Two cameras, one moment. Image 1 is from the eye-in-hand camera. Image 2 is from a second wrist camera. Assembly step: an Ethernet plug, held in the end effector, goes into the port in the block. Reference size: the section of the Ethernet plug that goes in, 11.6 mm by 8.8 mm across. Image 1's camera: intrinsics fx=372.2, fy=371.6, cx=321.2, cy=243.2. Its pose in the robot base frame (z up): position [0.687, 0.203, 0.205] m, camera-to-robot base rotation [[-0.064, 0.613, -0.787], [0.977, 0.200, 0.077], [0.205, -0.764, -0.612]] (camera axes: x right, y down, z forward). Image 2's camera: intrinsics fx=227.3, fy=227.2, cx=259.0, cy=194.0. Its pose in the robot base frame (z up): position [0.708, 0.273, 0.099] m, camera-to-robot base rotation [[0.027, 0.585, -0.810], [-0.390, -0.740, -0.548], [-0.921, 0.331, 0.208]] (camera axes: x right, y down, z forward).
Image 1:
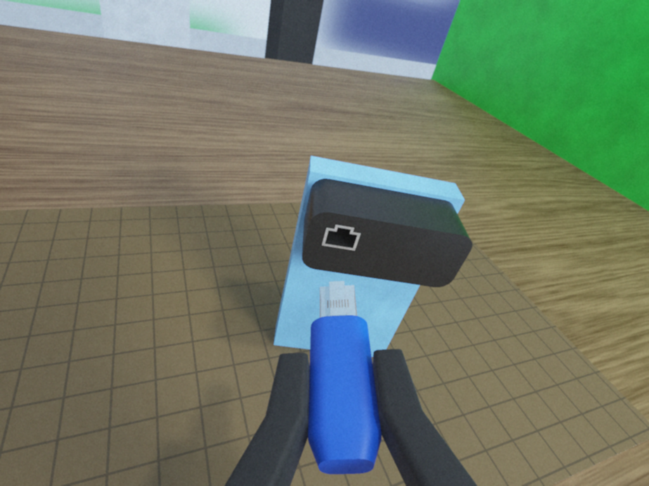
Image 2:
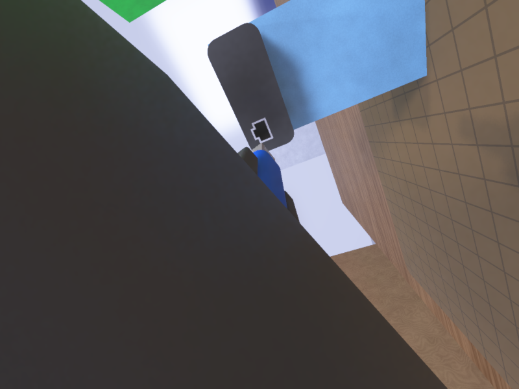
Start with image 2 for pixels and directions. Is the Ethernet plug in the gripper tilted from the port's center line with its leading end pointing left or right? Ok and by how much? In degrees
0.0 degrees
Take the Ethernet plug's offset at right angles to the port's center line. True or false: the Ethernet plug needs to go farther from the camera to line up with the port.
False
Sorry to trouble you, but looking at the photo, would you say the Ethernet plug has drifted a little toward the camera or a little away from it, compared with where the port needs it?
away
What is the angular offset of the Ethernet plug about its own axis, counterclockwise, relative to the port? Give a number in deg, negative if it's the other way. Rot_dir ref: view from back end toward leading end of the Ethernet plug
15.3
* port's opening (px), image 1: (341, 239)
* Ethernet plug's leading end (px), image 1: (337, 292)
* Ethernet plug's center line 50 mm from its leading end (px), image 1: (345, 444)
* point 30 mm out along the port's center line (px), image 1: (344, 292)
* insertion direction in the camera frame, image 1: [0.00, -0.63, 0.78]
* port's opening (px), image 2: (262, 130)
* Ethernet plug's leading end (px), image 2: (263, 154)
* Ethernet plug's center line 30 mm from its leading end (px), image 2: (264, 181)
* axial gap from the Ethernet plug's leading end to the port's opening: 32 mm
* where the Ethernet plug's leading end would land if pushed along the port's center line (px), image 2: (262, 135)
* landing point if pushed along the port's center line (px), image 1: (334, 236)
